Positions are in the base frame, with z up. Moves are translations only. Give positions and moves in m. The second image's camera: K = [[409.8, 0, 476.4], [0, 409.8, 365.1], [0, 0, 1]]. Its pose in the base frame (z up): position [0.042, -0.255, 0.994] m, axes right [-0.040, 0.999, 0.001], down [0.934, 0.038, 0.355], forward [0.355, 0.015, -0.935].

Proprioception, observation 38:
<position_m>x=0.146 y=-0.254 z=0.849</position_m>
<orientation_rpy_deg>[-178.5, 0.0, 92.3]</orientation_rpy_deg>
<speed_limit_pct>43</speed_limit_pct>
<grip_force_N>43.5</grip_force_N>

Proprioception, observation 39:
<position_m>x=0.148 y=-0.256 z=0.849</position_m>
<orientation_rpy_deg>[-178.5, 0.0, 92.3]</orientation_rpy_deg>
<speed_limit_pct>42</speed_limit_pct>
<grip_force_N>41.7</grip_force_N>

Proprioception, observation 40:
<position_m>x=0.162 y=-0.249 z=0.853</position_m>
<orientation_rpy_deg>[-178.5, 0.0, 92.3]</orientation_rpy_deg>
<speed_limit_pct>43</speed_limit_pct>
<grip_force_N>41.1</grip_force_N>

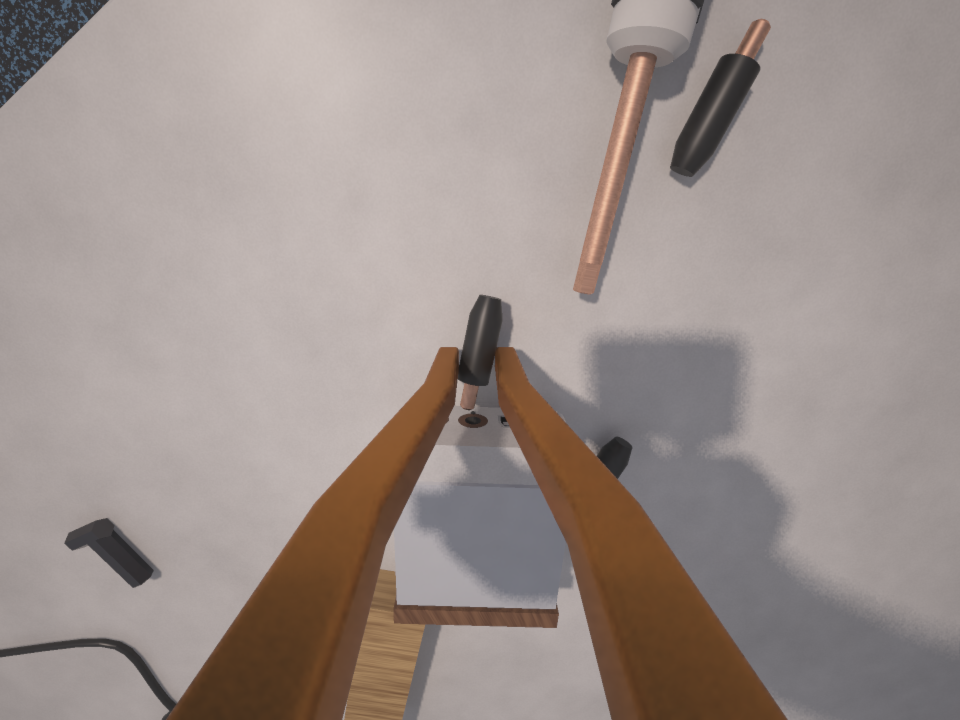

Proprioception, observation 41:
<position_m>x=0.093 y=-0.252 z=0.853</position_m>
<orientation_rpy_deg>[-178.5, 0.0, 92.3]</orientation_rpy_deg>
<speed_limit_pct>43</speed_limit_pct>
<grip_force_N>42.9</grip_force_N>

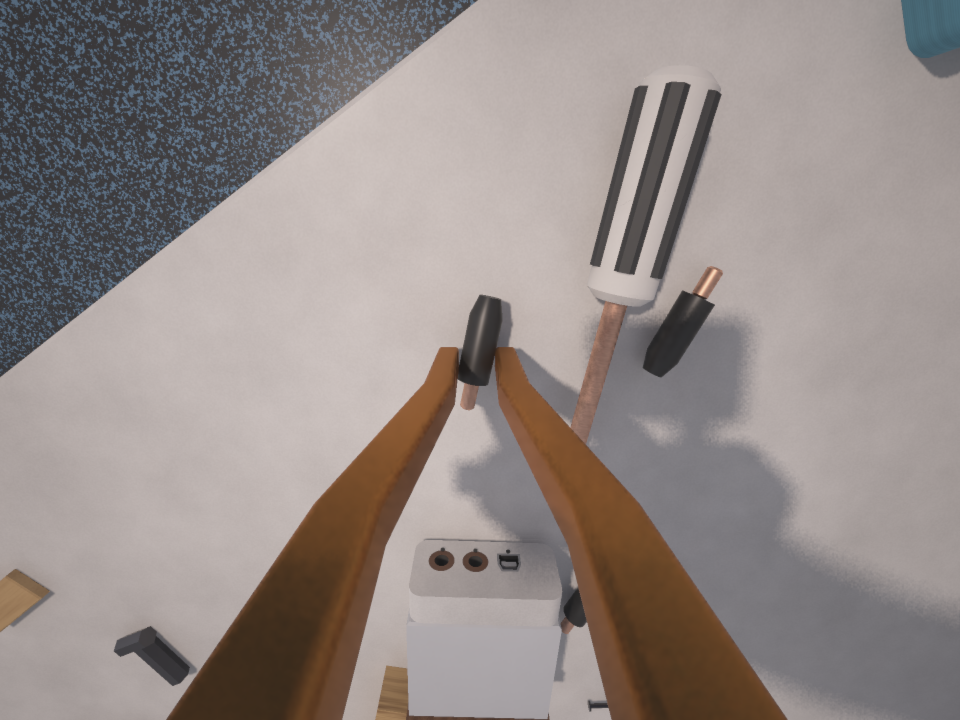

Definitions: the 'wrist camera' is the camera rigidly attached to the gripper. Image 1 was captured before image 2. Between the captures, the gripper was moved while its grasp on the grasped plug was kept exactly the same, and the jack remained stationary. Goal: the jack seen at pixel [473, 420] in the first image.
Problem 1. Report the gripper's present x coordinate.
0.093 m
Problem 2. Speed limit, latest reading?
43%
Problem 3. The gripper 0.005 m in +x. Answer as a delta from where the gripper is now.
x=0.005 y=0.000 z=0.000
